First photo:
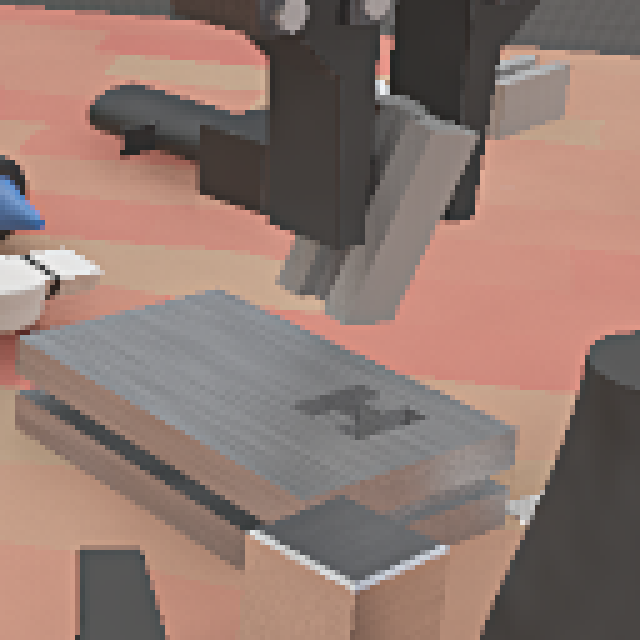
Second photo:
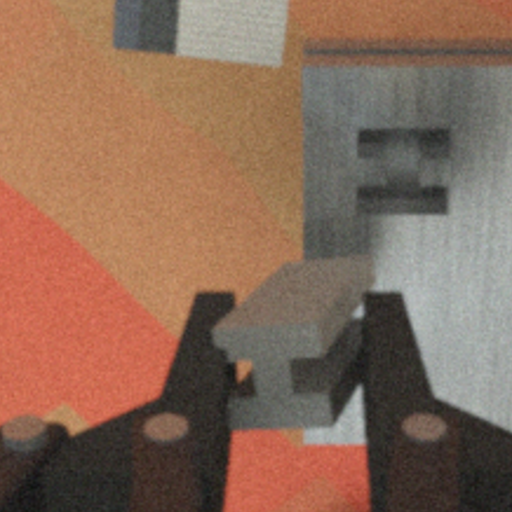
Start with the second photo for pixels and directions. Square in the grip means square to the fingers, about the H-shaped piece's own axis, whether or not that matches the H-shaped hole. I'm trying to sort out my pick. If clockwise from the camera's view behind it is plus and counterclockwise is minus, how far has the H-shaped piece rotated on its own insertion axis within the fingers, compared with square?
-9°
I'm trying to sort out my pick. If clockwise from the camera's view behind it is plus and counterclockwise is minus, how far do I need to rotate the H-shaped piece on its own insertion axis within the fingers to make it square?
9°
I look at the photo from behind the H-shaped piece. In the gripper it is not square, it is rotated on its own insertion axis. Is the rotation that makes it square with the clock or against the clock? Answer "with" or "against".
with
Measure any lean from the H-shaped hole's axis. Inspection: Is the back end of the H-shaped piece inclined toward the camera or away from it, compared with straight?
The back end is inclined 12° toward the camera.
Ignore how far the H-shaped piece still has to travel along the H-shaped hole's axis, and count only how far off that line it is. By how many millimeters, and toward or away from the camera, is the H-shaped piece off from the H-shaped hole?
16.0 mm away from the camera.
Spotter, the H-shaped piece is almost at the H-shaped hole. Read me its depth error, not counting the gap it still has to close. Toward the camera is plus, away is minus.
-16.0 mm
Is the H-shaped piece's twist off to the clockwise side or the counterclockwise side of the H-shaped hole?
counterclockwise
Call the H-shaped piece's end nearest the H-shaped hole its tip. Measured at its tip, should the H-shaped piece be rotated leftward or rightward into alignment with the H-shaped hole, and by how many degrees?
Leftward, 14°
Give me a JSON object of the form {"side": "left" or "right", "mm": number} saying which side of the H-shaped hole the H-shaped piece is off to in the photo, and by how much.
{"side": "left", "mm": 12.3}
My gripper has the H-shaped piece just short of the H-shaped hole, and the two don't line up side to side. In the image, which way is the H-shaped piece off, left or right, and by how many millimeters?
Left, 12.3 mm
